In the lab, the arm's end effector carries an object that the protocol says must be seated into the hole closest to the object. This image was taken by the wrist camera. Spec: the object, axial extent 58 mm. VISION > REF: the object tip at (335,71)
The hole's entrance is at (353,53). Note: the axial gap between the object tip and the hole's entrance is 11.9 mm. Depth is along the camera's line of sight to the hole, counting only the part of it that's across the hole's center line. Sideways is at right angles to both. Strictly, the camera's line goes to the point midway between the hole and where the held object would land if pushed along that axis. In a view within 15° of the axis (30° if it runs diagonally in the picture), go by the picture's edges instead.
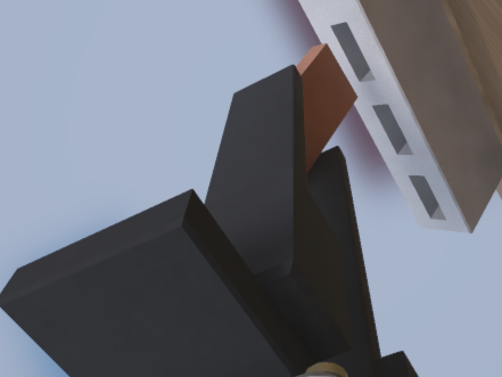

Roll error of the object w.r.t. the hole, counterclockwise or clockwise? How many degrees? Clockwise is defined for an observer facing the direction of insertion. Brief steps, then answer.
Across its tip, its midline runs from (319,44) to (350,98)
Matched to the hole, that would run from (319,44) to (351,97)
So it's rolled about 1° clockwise
So: Clockwise, 1°
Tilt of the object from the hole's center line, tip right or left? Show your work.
Tip at (335,71)
20 mm back along its center line: (308,109)
If it were straight, that would be at (303,106)
The difference has a component of 5.4 px right
At about 3.13 px/mm, that's 5.4 / 3.13 = 1.7 mm
Its rear end leans asin(1.7 / 20) = 5° that way, so its tip points left
So: Left
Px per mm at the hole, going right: 2.8
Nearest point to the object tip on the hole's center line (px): (335,71)
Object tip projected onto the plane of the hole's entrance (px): (353,53)
